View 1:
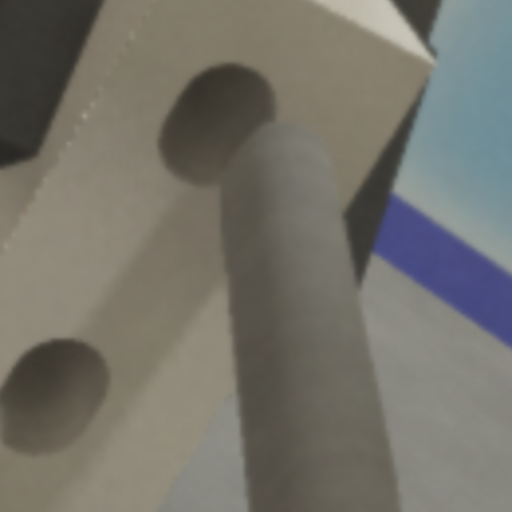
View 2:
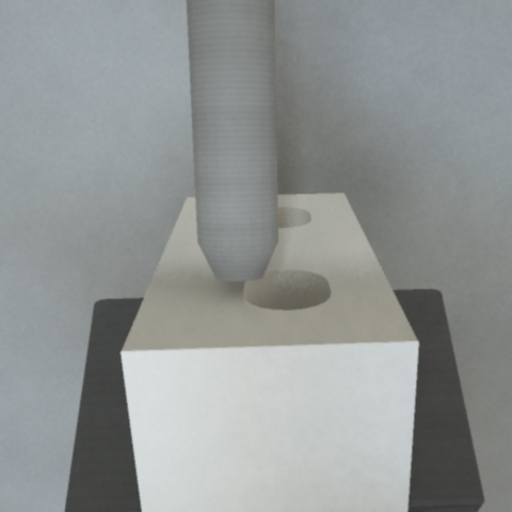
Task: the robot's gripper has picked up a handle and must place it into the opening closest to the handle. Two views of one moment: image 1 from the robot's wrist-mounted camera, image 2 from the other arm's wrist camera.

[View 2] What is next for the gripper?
Swing the handle's back end 10° nearer to the camera, pivoting on its leading end. Move the handle 5 mm to the right. Then guide it straight in.
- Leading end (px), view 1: x=270, y=152
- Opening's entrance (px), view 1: x=217, y=125
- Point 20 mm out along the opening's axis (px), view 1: x=253, y=219
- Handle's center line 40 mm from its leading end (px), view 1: x=314, y=440
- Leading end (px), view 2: x=239, y=275
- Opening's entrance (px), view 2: x=286, y=288
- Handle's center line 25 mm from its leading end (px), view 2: x=232, y=36
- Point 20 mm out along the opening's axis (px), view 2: x=283, y=105
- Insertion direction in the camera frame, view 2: [0.02, 0.91, 0.41]
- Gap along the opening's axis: 2 mm
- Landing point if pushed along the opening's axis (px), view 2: x=240, y=291
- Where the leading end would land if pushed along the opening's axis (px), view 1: x=267, y=144
